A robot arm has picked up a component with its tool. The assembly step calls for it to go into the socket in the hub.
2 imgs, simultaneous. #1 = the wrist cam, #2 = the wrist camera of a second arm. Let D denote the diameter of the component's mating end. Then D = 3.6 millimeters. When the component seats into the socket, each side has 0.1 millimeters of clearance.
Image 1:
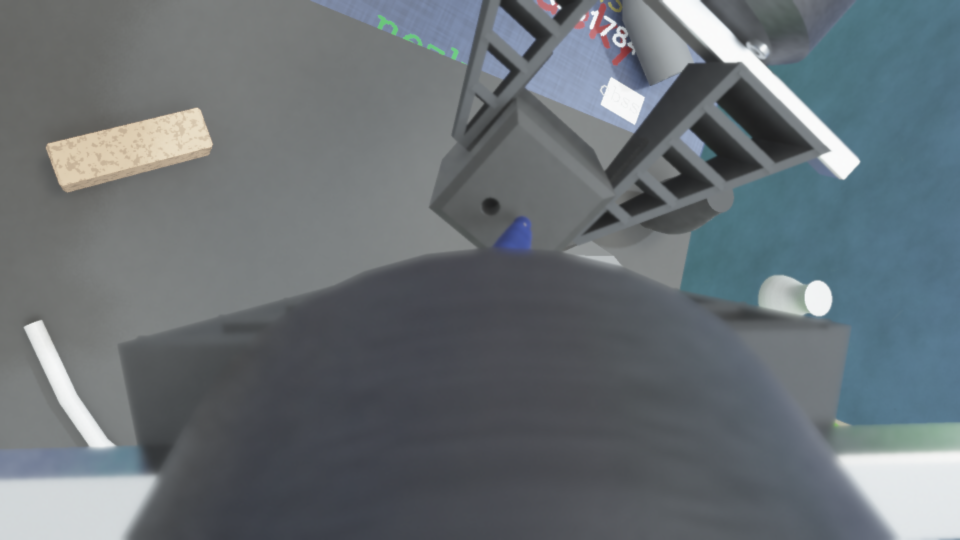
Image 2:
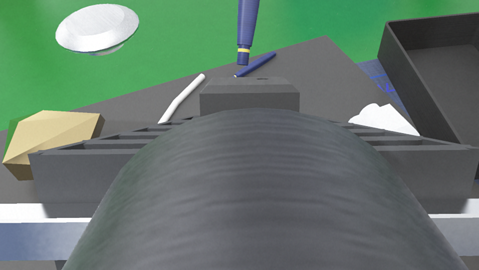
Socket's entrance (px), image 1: [490, 206]
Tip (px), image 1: [522, 224]
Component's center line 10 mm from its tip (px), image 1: [514, 241]
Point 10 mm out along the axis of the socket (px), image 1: [489, 222]
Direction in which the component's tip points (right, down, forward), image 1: [0.20, -0.38, 0.90]
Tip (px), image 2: [242, 64]
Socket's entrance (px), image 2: [262, 78]
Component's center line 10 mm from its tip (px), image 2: [245, 31]
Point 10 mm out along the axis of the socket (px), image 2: [262, 46]
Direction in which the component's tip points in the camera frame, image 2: [-0.10, 0.99, 0.10]
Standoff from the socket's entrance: 4.6 mm
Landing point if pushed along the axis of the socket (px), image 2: [242, 79]
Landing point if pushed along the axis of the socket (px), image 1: [521, 217]

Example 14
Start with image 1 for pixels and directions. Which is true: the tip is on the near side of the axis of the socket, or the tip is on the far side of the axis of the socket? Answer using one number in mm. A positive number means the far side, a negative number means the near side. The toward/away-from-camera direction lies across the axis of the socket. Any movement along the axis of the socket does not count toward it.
2.4

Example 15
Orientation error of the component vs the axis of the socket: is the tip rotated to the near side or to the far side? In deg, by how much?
1 deg to the near side

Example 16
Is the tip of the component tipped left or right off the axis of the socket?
Right

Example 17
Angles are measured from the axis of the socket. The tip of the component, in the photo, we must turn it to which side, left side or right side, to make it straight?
left

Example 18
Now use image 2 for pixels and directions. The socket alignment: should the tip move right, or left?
Right

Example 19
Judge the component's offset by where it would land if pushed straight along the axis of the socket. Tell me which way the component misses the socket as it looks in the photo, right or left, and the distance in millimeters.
Left, 6.2 millimeters
